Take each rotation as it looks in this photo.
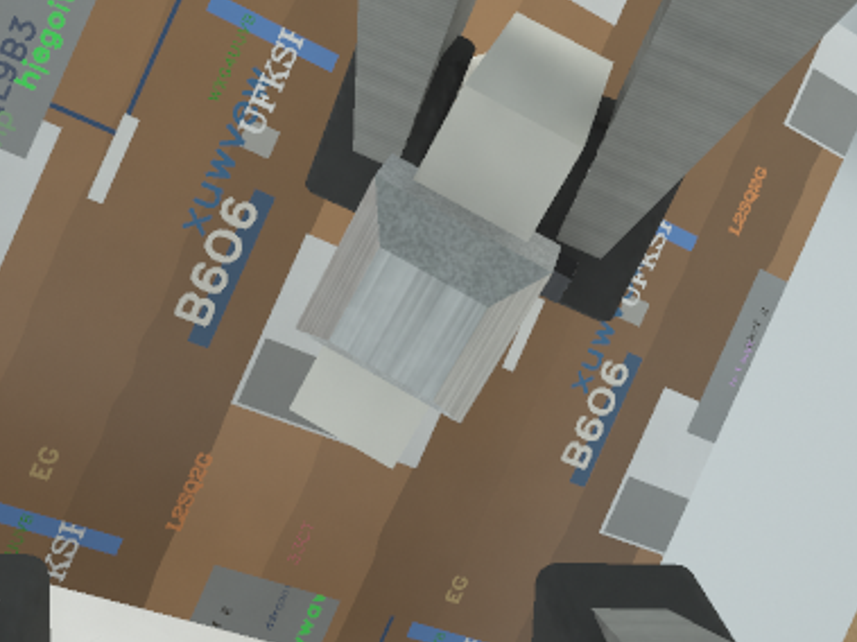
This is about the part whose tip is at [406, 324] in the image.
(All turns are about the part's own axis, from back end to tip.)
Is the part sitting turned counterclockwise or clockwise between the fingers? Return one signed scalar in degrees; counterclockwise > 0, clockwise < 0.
-6

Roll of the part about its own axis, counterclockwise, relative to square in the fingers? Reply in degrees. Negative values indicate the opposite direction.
-6
